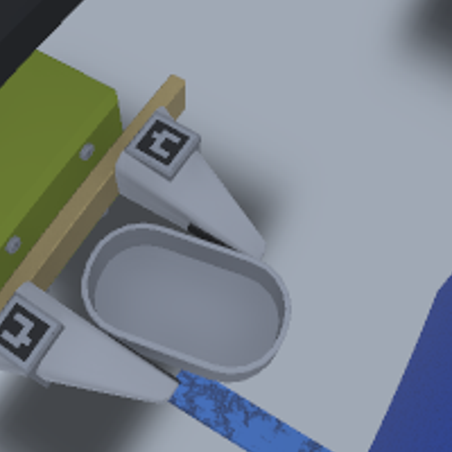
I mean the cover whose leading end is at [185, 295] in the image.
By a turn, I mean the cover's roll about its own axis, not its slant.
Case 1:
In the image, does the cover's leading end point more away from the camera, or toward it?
toward

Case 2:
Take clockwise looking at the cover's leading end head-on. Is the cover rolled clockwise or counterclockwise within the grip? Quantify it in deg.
13 degrees counterclockwise
